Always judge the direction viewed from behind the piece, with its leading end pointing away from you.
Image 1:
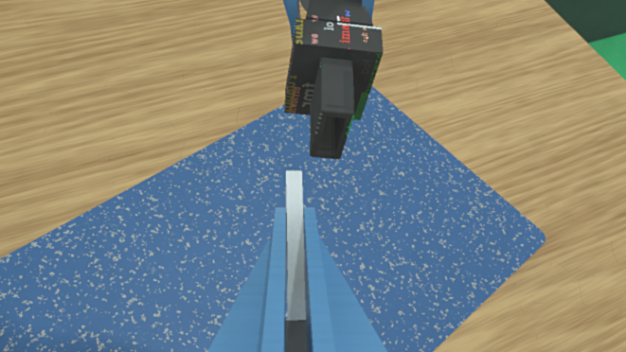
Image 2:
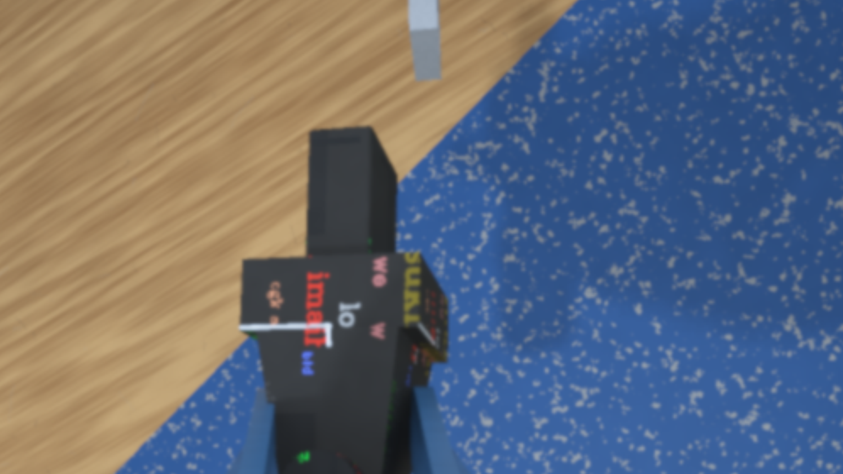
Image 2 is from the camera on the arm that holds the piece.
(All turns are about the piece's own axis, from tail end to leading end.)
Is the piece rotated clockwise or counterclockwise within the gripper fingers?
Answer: Counterclockwise
